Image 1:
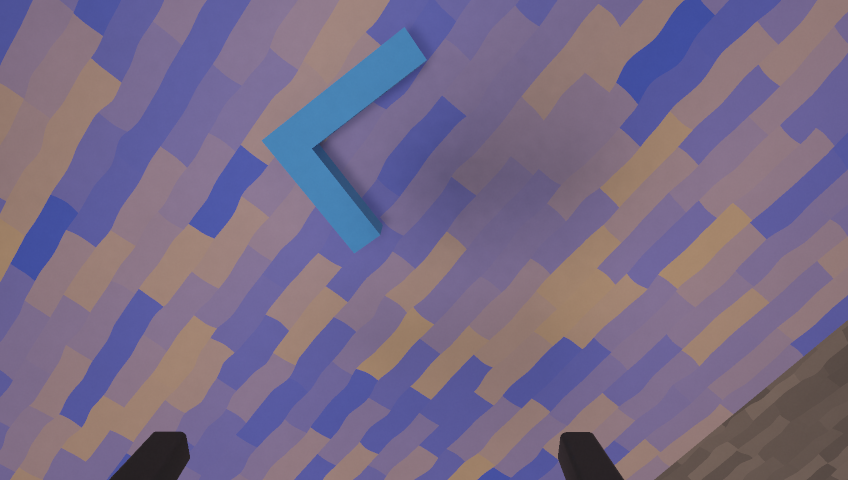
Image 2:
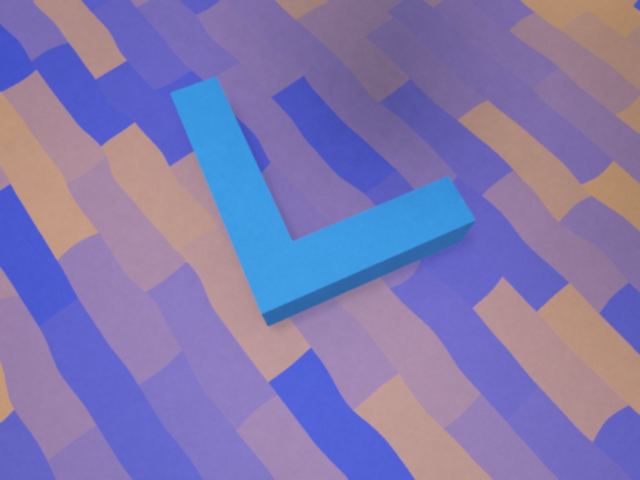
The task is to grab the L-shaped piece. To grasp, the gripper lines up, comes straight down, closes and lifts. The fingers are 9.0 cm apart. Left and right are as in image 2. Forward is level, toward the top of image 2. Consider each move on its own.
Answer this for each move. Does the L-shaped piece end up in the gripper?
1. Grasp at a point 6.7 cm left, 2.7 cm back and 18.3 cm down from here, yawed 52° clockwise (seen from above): Yes
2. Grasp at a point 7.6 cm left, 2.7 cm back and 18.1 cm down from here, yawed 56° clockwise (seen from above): Yes
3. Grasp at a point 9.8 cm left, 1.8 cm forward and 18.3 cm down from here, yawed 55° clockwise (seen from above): Yes
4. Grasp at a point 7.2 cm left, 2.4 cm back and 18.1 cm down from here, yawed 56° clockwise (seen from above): Yes
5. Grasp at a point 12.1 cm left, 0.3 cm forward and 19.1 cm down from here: No
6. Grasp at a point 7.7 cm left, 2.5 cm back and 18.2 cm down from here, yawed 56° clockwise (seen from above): Yes
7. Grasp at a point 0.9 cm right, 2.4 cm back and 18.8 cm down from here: No
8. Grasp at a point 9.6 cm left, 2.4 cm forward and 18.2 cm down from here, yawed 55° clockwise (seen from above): Yes
